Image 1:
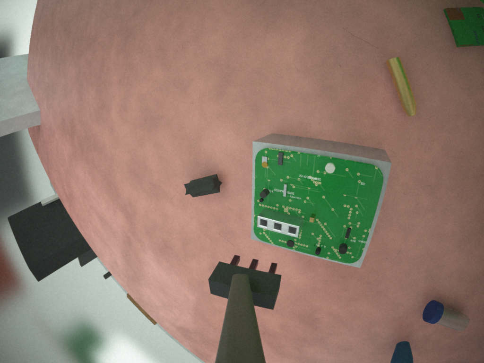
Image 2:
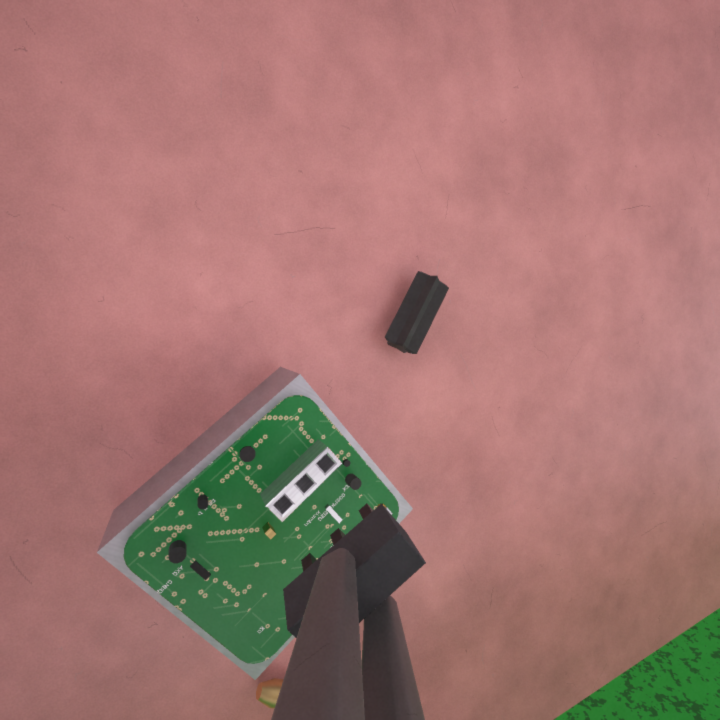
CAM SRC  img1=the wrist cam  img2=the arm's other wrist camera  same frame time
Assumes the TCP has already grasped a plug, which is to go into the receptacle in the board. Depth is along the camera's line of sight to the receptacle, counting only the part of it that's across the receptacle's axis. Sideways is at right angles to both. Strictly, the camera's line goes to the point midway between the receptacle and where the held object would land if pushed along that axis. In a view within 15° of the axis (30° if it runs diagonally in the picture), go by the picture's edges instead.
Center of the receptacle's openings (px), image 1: (277,227)
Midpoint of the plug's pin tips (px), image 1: (255,261)
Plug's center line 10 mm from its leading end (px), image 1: (250,272)
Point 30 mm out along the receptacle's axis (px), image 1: (261,249)
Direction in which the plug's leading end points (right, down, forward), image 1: [0.33, -0.39, 0.86]
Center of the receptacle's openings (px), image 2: (305,484)
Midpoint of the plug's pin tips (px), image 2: (337,534)
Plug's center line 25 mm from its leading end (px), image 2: (355,586)
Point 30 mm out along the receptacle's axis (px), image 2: (327,512)
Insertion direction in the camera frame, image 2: [-0.39, -0.06, 0.92]
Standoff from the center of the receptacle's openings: 43.4 mm
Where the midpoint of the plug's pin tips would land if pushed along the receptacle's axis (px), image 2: (302,488)
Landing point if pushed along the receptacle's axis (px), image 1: (279,227)
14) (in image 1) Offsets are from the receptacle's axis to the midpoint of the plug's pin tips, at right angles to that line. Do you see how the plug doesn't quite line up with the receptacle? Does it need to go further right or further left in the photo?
It needs to go further left.
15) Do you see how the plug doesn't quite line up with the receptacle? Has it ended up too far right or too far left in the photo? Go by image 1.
It's ended up too far right.
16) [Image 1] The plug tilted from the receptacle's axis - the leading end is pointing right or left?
Left
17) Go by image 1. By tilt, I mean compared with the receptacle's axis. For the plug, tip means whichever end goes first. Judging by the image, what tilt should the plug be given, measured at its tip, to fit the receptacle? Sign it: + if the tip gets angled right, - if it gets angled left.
9°
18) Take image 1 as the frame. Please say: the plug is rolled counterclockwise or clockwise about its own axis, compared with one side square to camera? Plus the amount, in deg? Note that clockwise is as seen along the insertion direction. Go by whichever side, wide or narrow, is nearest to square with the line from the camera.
Counterclockwise, 14°
